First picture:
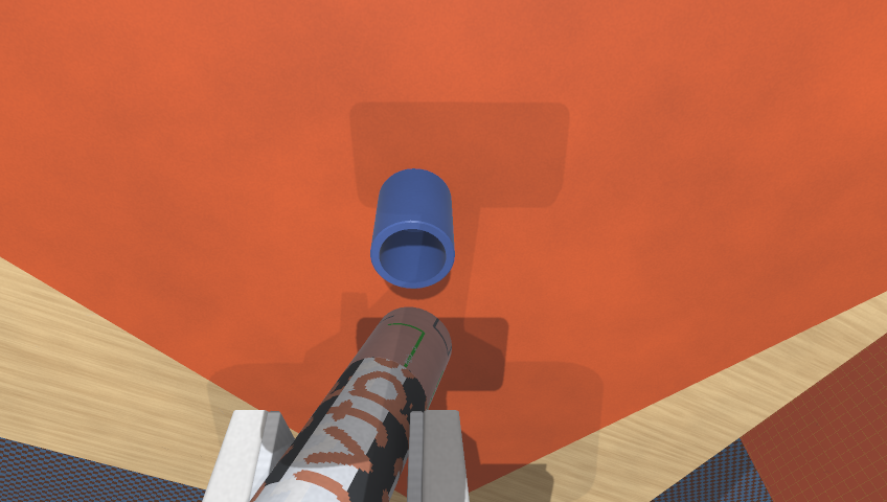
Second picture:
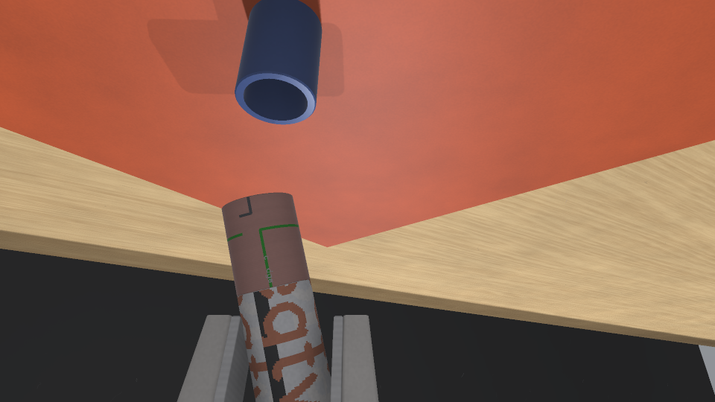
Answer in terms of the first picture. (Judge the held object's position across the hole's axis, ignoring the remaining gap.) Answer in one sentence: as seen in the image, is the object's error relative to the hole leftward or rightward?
Its error is rightward.
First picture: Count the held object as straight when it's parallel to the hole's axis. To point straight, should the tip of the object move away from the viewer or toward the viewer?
toward
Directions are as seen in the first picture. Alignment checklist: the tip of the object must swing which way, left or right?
left
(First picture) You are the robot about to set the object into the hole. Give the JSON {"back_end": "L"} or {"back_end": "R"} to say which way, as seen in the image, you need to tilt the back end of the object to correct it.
{"back_end": "R"}
